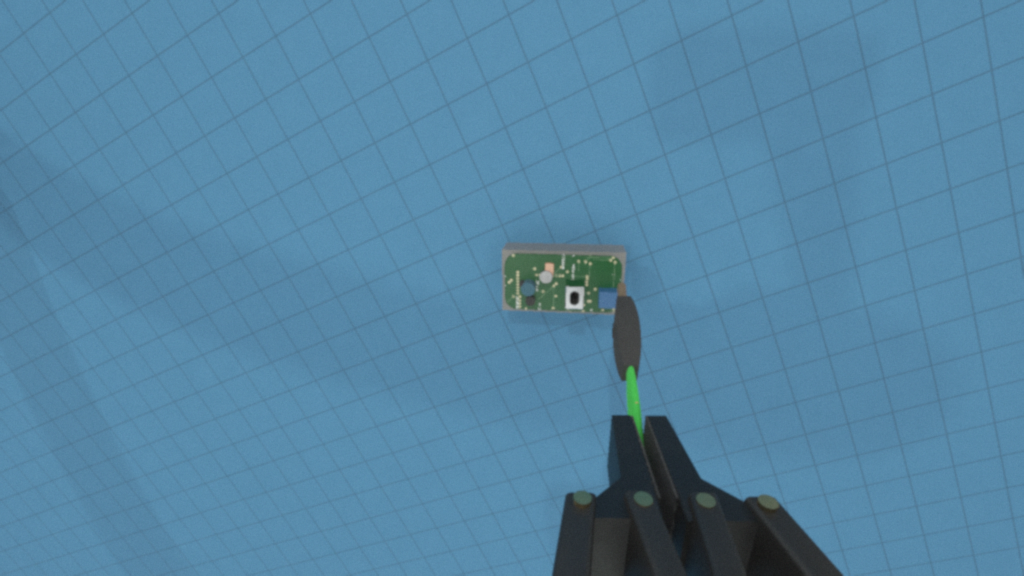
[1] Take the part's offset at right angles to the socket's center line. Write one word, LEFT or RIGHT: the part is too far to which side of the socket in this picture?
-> RIGHT
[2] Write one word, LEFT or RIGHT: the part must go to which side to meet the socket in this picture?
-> LEFT
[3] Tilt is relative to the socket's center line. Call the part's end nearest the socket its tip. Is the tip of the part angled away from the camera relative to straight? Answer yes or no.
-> no
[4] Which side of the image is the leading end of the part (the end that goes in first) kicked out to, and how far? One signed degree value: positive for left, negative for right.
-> -3°
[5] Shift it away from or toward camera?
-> Away
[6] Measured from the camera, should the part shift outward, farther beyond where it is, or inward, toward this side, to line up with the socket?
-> Outward
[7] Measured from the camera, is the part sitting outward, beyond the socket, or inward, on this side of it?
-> Inward
